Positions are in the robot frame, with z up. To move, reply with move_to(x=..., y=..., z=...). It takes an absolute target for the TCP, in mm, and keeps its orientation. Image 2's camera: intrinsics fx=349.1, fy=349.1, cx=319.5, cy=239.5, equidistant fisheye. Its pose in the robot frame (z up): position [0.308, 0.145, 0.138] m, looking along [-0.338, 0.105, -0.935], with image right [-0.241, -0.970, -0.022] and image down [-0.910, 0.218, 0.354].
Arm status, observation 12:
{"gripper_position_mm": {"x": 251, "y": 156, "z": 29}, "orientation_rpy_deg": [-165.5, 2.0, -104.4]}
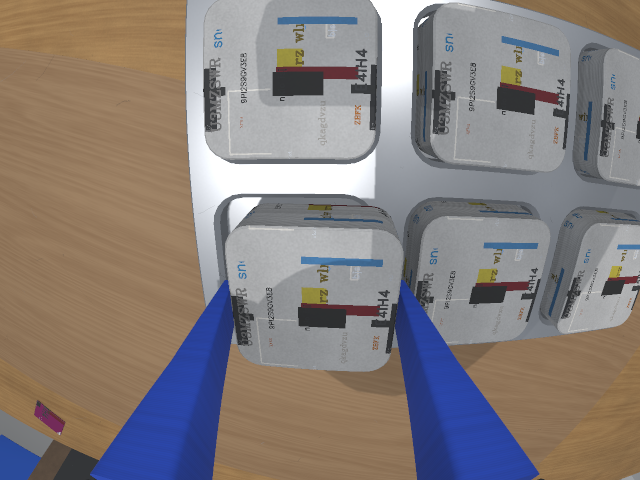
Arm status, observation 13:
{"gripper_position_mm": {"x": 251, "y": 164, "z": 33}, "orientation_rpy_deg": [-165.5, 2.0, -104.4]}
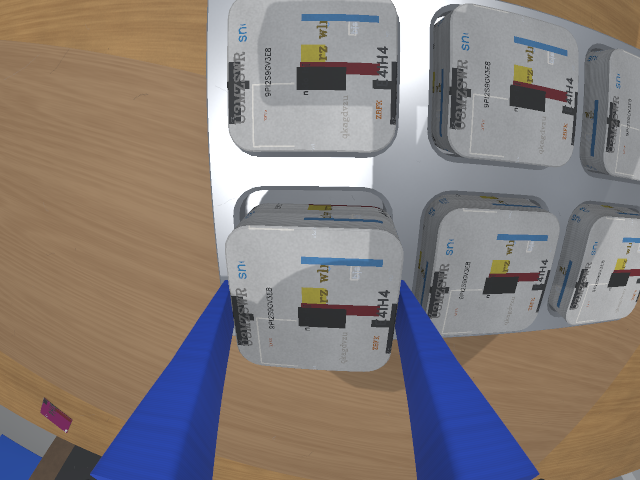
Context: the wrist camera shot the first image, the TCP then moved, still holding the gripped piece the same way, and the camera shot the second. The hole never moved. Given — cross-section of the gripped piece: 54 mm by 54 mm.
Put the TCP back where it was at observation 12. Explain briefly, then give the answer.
Now at {"x": 251, "y": 164, "z": 33}
Move by {"x": 0, "y": -8, "z": -4}
x: 251 + 0 = 251
y: 164 - 8 = 156
z: 33 - 4 = 29
=> move_to(x=251, y=156, z=29)
